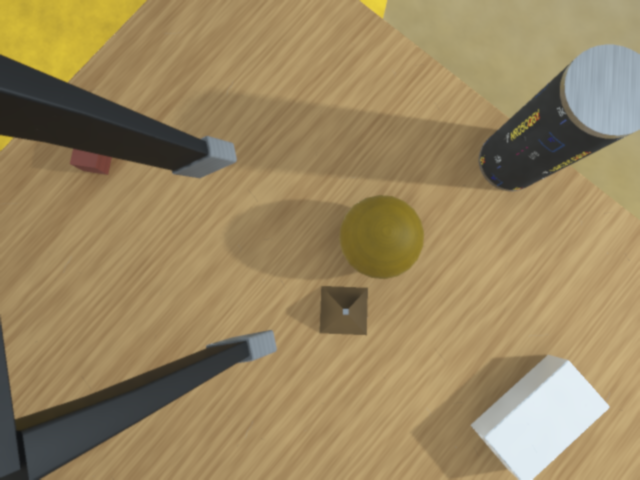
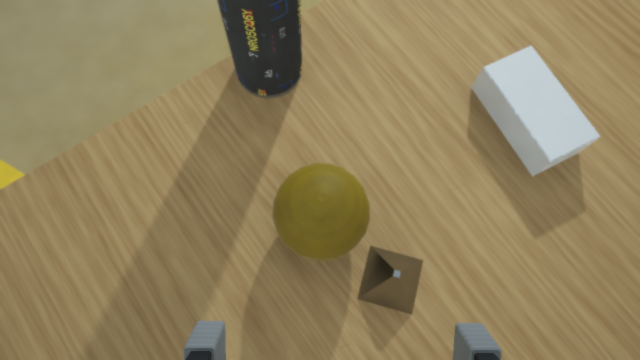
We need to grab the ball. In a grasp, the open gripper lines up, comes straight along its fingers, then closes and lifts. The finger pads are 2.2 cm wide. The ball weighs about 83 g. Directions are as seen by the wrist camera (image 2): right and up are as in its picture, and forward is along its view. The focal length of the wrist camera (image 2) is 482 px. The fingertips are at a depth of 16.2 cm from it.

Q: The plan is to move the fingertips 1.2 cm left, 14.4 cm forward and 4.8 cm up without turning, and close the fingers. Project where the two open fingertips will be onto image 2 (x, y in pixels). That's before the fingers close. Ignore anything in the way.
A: (251, 196) and (371, 197)

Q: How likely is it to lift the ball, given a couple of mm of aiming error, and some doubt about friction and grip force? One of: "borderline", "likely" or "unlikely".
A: borderline

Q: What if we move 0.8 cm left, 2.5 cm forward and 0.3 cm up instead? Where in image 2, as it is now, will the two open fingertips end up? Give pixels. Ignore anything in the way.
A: (218, 323) and (414, 325)

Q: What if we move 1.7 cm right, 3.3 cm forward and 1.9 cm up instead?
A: (284, 277) and (472, 279)

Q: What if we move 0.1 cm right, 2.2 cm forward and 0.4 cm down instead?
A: (238, 344) and (438, 345)

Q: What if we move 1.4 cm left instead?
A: (184, 353) and (411, 354)

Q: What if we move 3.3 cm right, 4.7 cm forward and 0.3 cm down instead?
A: (322, 322) and (498, 324)

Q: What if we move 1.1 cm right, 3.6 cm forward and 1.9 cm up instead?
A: (270, 276) and (455, 278)
